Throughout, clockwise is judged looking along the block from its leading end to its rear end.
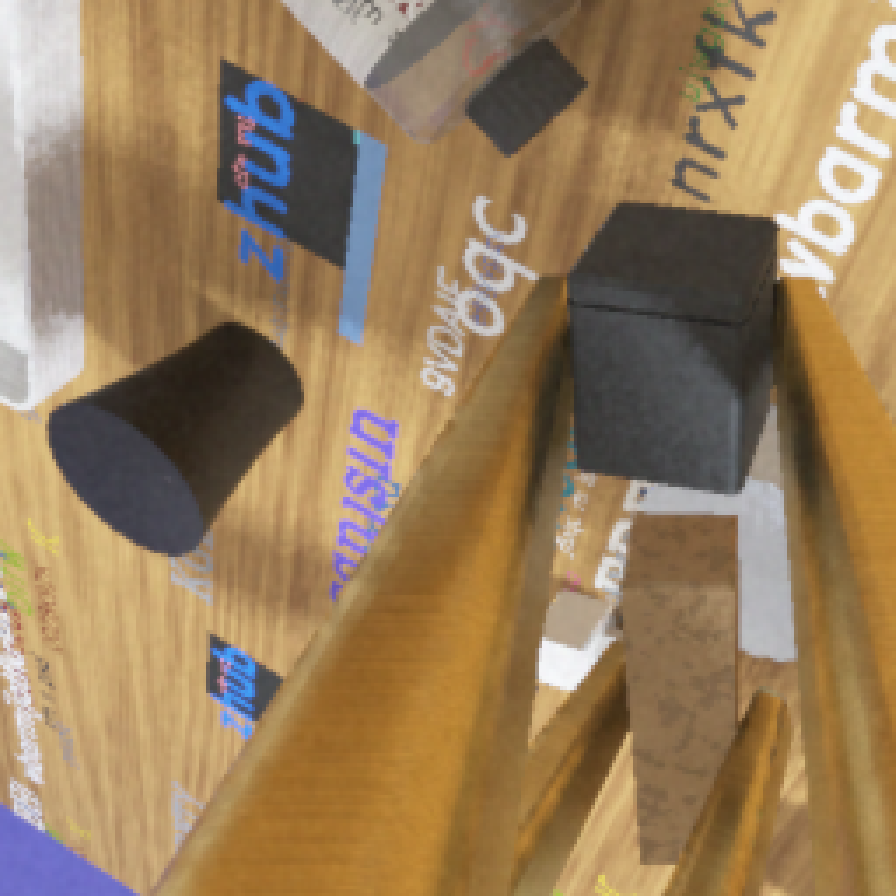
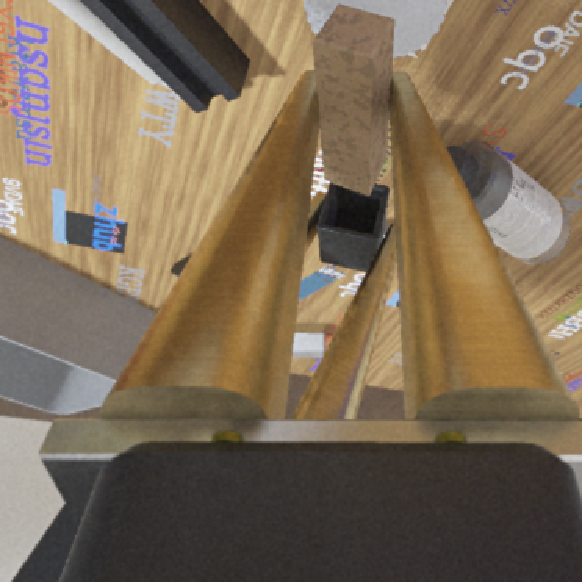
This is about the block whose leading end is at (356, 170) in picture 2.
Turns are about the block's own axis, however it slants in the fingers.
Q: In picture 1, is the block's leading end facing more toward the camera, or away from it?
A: toward
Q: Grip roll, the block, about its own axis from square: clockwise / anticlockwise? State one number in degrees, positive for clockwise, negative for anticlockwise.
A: -22
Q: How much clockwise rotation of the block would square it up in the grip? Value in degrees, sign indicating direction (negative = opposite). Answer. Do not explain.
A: 22
